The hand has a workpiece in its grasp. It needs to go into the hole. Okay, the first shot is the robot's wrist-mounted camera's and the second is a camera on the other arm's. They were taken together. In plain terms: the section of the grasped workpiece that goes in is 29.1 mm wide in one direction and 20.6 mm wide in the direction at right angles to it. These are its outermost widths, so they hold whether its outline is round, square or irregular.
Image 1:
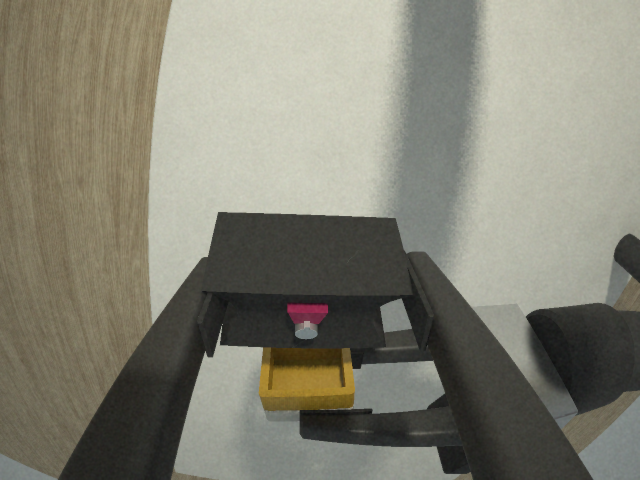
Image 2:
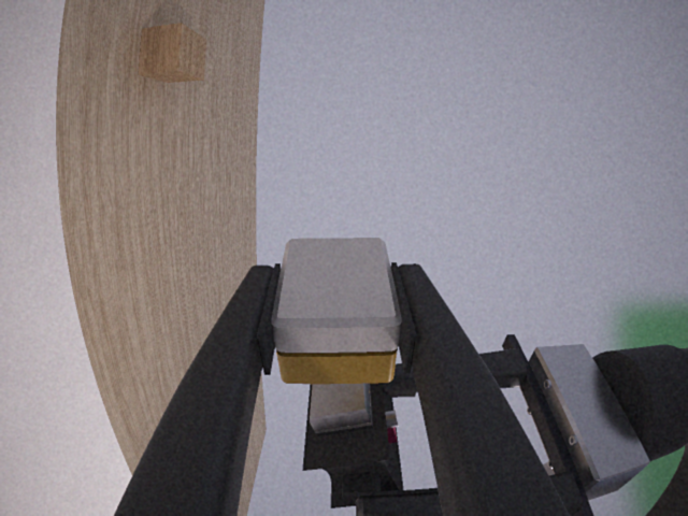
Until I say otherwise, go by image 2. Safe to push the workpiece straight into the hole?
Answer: No. Tilt the workpiece's tail end 15° left and 6° away from the camera, pivoting on its leading end. Then push it straight in.
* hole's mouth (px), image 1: [306, 366]
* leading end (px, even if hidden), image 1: [302, 324]
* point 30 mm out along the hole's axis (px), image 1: [301, 320]
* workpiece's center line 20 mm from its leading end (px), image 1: [304, 296]
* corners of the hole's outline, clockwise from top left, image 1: [271, 346], [341, 344], [345, 387], [267, 389]
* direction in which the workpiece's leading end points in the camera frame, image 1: [-0.09, 0.68, 0.73]
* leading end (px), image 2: [337, 384]
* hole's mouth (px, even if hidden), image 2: [336, 333]
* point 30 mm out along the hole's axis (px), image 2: [337, 388]
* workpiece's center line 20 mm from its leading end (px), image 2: [350, 416]
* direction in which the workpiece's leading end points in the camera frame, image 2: [-0.26, -0.86, -0.44]
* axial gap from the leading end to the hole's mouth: 27.4 mm
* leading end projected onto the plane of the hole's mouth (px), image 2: [336, 333]
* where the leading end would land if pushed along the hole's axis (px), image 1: [306, 366]
